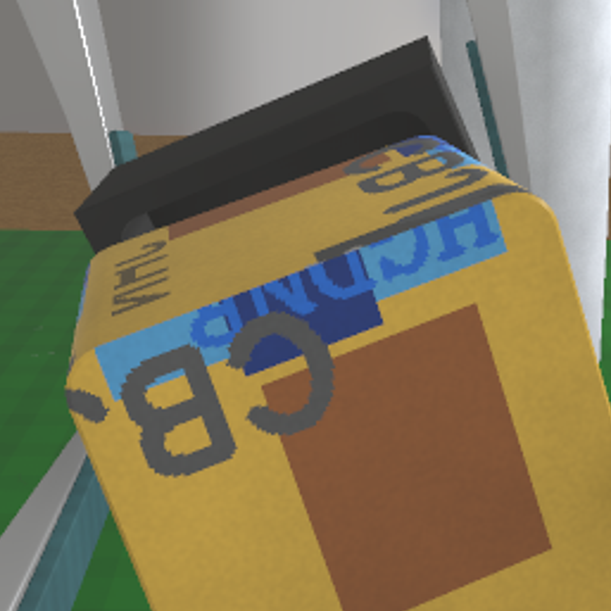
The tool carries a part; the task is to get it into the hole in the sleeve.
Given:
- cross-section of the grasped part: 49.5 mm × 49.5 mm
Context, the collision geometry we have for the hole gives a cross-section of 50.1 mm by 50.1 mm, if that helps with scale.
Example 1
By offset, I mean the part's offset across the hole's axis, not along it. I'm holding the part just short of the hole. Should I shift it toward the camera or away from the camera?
I should shift it away from the camera.
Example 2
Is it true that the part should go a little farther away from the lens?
Yes
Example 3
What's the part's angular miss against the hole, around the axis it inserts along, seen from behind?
6.1 degrees clockwise
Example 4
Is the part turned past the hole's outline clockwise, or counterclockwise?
clockwise
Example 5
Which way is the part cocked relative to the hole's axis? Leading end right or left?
Left
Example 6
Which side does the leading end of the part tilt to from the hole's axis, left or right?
Left
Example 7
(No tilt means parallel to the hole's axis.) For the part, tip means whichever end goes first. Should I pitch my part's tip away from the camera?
No.
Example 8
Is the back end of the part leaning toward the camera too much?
Yes
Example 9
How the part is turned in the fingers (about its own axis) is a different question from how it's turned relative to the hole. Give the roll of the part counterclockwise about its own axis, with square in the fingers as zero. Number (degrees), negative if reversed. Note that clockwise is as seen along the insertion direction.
18.1
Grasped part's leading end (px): (324, 363)
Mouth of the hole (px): (328, 310)
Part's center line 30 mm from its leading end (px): (373, 470)
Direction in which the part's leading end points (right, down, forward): [-0.19, -0.16, 0.97]
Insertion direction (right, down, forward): [0.04, -0.26, 0.96]
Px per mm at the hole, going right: 6.5
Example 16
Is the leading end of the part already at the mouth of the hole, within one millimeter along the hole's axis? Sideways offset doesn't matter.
No
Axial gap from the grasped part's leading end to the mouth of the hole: 22.5 mm
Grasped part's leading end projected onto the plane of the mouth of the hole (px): (333, 293)
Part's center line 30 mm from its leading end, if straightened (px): (306, 499)
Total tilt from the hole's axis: 14.5°
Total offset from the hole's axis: 3.0 mm
